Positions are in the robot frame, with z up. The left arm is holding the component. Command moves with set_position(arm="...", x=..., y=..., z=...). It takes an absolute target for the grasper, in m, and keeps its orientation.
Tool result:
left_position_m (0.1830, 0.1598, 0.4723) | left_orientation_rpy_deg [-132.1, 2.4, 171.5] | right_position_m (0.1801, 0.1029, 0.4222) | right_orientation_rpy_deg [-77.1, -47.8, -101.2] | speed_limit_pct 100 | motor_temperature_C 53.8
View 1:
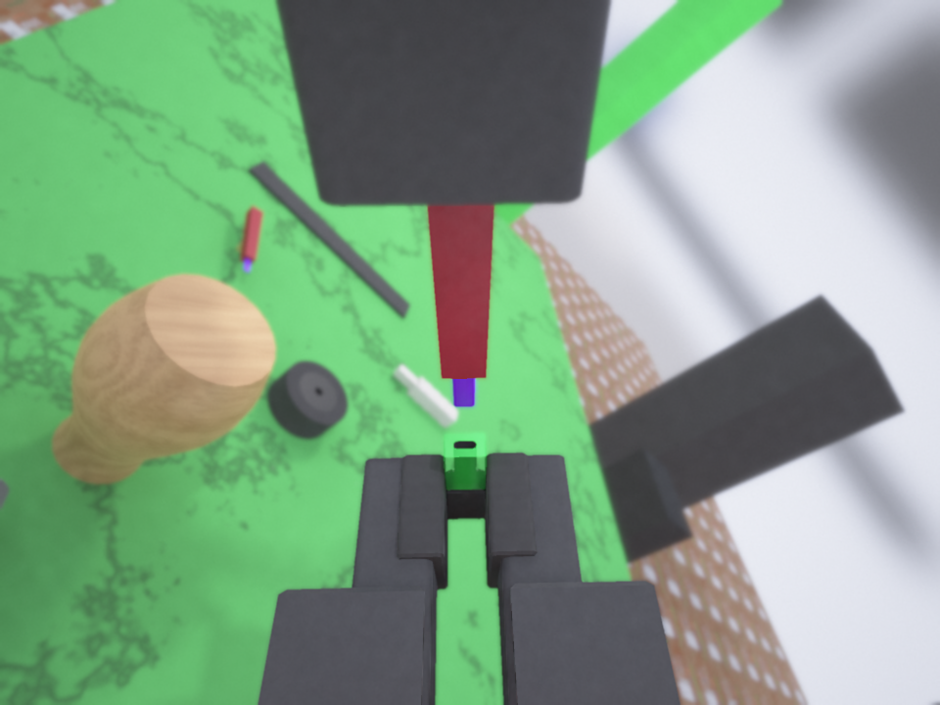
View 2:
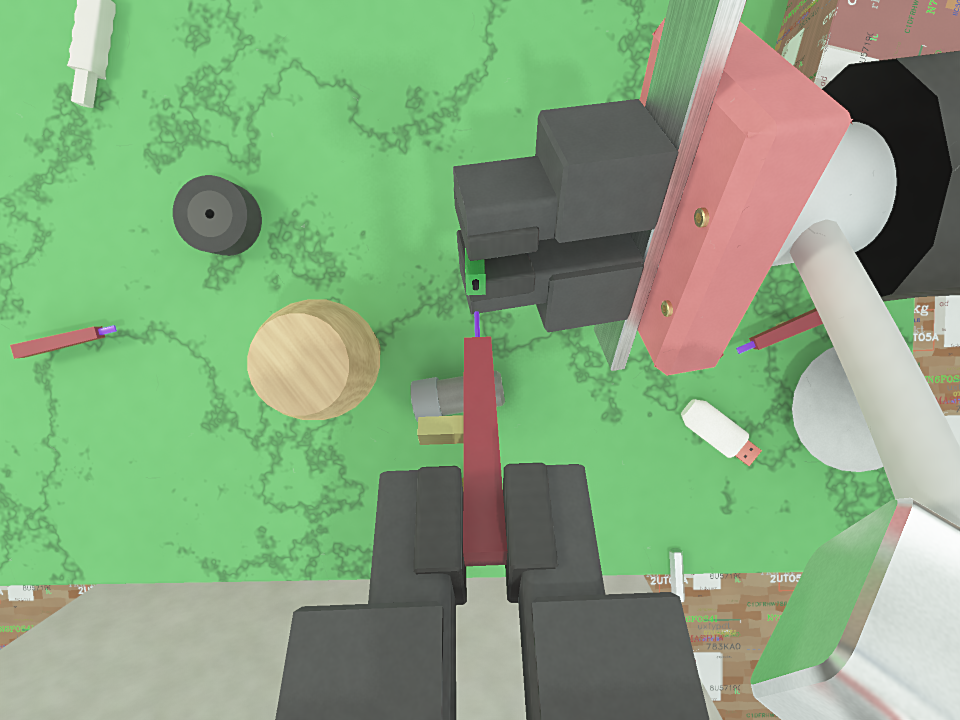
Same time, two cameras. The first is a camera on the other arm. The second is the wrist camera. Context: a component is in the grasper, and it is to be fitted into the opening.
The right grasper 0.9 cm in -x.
set_position(arm="right", x=0.1711, y=0.1029, z=0.4222)
